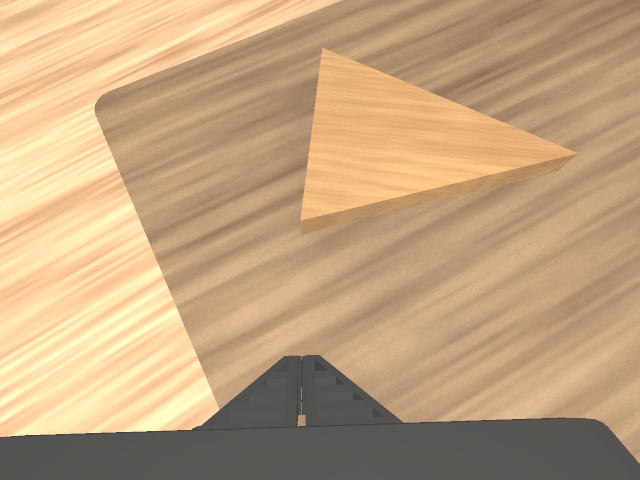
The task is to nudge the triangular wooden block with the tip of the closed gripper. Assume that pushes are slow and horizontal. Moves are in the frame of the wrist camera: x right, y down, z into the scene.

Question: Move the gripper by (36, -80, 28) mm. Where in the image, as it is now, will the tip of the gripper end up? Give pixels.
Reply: (400, 128)

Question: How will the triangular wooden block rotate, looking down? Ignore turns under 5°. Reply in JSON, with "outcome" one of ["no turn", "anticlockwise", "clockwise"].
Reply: {"outcome": "clockwise"}
